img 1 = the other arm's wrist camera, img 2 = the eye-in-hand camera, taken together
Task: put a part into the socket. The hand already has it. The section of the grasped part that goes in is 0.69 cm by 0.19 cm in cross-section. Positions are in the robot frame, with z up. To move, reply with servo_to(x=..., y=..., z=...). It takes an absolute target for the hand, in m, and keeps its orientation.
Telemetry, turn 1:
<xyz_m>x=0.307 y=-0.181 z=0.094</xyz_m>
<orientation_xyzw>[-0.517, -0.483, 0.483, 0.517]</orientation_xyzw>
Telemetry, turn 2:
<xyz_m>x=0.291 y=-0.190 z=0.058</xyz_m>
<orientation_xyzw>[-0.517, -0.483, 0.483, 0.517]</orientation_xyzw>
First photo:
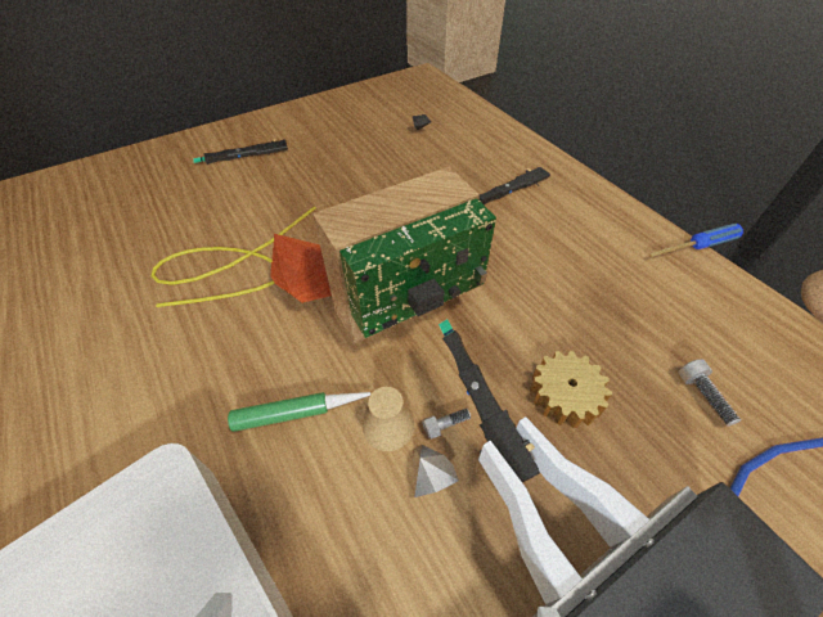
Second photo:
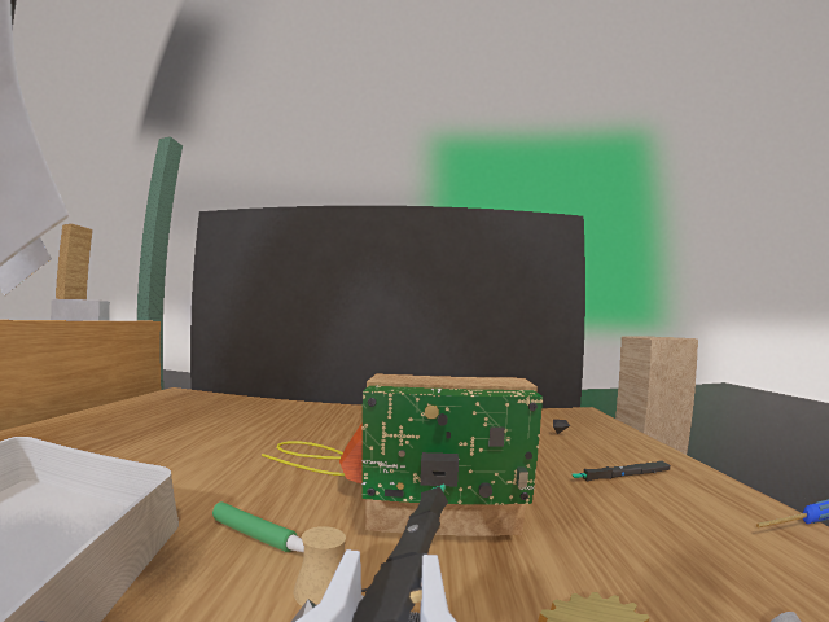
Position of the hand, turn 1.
x=0.307 y=-0.181 z=0.094
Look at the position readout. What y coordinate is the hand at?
-0.190 m
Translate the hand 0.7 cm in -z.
servo_to(x=0.291, y=-0.190, z=0.051)
